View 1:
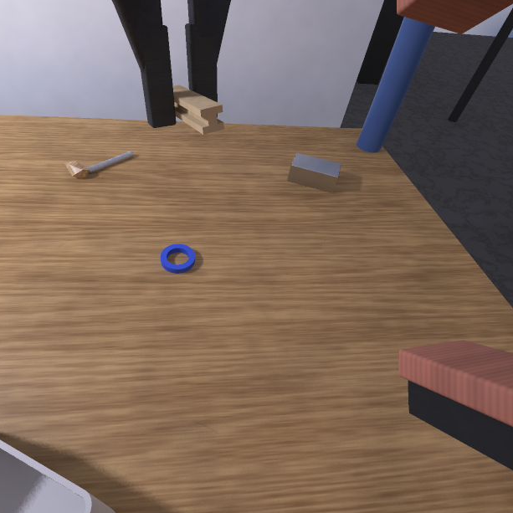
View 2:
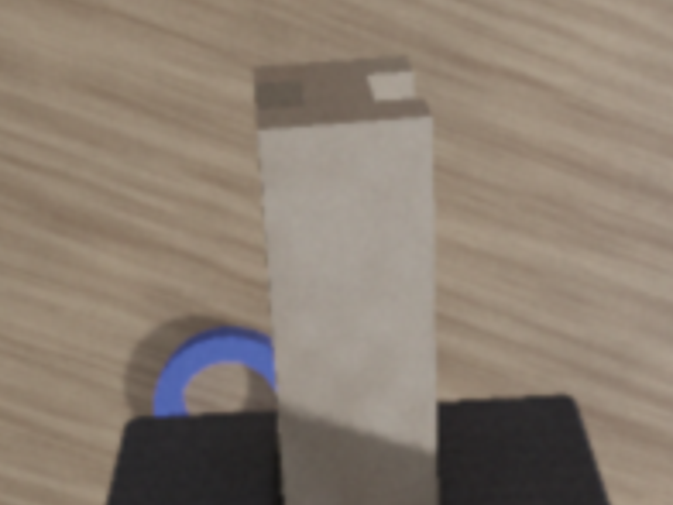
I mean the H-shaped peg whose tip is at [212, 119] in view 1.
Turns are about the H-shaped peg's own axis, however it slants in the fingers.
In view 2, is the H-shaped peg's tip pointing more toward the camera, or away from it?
toward
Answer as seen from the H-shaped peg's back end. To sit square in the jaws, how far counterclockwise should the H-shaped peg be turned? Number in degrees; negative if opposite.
5
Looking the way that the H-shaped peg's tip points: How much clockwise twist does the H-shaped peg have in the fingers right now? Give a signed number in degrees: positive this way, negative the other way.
5
